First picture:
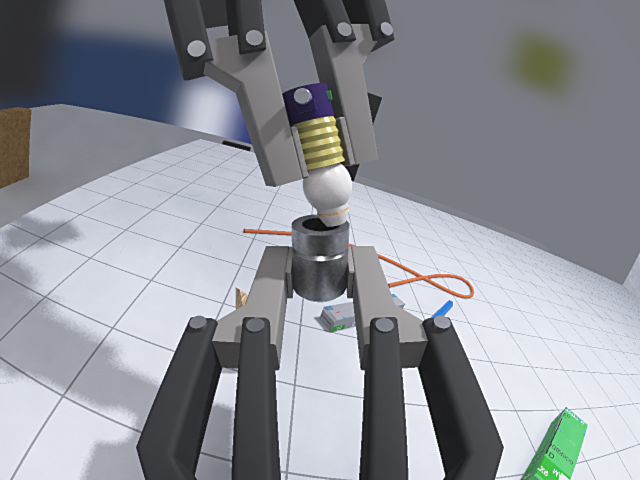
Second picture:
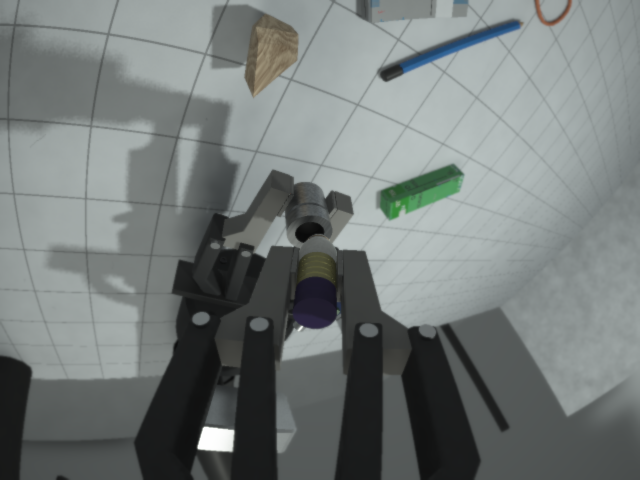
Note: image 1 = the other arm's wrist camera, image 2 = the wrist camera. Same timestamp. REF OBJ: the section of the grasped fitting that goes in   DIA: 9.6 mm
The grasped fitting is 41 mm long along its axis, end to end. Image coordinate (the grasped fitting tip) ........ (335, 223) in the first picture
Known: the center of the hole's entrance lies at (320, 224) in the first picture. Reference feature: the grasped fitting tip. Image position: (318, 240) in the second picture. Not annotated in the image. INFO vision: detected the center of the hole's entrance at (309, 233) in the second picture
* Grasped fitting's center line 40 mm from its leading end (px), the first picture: (305, 92)
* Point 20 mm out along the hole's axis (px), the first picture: (321, 159)
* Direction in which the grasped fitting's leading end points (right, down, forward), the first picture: [0.23, 0.93, 0.29]
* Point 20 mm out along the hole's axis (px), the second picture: (316, 272)
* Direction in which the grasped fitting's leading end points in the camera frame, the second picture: [0.03, -0.53, 0.85]
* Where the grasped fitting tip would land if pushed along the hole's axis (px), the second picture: (318, 238)
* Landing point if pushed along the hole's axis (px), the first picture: (335, 226)
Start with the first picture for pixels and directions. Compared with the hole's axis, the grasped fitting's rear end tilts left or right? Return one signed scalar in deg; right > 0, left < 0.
-13.9
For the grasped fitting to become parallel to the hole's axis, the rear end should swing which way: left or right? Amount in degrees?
Right, 13.9 degrees
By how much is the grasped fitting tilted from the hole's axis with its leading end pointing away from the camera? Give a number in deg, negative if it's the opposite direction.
-6.5
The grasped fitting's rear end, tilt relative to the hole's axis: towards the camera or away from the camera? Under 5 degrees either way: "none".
Away
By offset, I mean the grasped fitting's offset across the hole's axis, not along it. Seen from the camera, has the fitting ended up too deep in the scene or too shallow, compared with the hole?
Too shallow
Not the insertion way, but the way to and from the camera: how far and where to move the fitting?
1.4 mm farther from the camera
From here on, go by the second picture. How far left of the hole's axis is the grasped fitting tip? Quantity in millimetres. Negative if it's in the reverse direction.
-3.0
